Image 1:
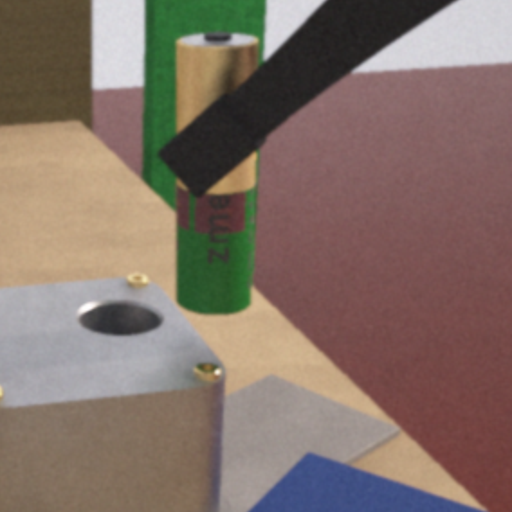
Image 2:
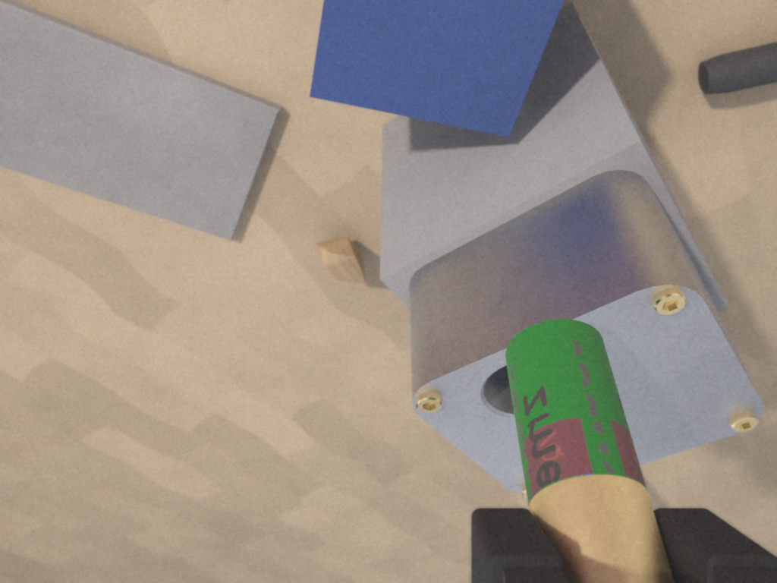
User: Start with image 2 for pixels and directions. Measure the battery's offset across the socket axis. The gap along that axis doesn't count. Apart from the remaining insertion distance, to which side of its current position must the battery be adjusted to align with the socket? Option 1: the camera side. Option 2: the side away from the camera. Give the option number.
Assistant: 2
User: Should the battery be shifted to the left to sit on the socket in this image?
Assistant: Yes
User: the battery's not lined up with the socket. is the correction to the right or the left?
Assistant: to the left
